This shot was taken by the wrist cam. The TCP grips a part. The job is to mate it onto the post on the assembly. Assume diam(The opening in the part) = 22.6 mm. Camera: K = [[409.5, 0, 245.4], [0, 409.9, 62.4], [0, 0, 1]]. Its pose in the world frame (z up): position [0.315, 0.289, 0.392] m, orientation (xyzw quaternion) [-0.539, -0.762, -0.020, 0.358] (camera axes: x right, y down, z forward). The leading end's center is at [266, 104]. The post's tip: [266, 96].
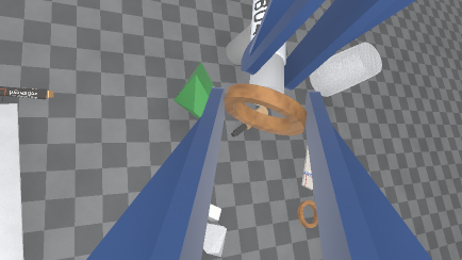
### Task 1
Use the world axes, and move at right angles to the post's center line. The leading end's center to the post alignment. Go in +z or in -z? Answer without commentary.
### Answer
-z
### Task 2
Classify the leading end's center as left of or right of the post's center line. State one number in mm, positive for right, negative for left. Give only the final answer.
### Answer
0.2
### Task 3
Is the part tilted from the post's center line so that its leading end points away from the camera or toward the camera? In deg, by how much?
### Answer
13.6° toward
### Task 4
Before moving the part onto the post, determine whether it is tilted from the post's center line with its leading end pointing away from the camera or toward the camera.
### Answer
Toward
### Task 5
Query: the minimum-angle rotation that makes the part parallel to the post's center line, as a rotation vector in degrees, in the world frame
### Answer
[-1, -20, 5]
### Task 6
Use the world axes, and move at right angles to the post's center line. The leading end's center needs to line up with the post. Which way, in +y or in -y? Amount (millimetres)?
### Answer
6.5 mm +y
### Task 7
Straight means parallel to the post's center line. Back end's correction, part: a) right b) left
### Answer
a
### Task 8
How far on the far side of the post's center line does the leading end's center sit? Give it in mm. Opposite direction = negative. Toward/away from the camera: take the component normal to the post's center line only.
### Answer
-11.1
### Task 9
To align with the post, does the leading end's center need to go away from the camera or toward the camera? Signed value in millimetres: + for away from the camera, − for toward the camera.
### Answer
11.1
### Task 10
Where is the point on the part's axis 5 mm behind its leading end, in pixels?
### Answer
[262, 116]
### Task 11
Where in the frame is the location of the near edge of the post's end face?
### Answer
[266, 86]
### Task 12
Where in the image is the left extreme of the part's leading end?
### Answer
[227, 92]
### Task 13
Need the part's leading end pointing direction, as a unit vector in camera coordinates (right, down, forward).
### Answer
[0.33, -0.85, 0.42]
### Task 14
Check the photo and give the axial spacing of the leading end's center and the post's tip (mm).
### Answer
11.4
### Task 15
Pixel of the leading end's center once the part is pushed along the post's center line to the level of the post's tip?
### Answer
[267, 79]
